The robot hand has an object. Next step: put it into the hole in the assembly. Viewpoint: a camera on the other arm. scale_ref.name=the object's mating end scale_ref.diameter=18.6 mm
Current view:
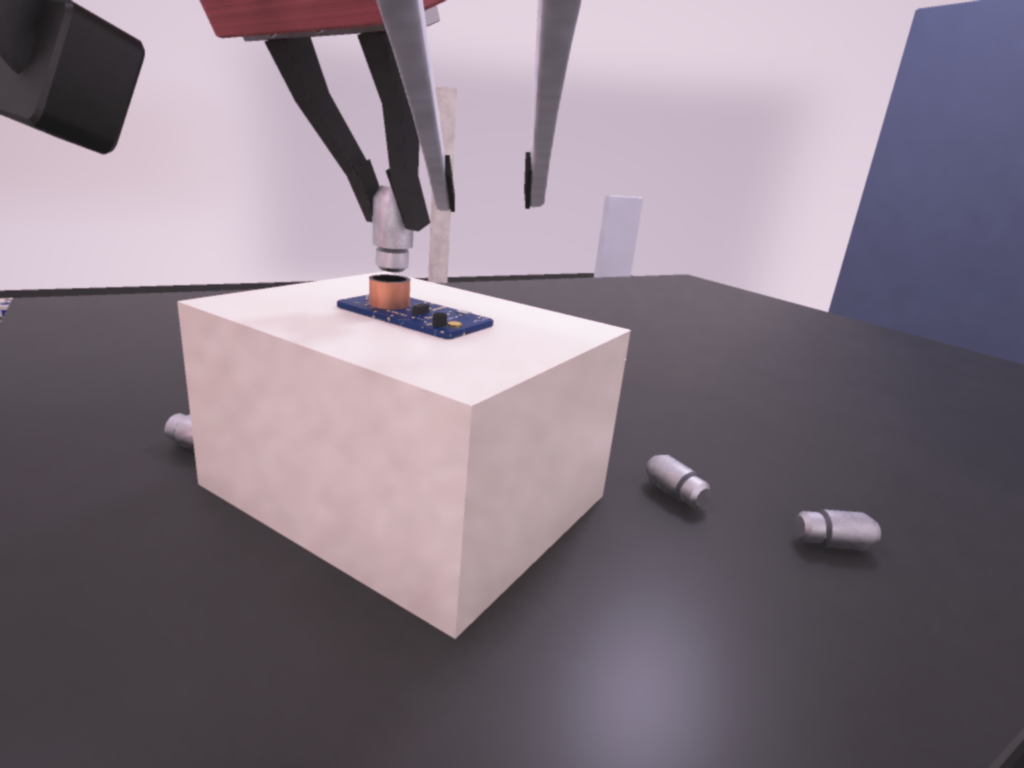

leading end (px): [392, 269]
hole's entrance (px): [389, 278]
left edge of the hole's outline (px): [372, 277]
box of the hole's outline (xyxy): [372, 275, 406, 282]
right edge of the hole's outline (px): [407, 279]
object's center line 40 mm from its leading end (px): [394, 197]
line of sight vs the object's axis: 78.1 degrees
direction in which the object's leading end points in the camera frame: [-0.10, 0.92, 0.37]
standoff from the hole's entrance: 4.2 mm
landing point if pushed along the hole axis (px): [391, 277]
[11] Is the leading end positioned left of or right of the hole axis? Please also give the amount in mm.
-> right, 1.1 mm
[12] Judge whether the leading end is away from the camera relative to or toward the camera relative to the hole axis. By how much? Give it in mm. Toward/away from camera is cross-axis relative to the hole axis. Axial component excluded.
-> Hard to tell from this view: somewhere between 0.0 mm and 12.0 mm away. I'd look again from closer, or from another side.
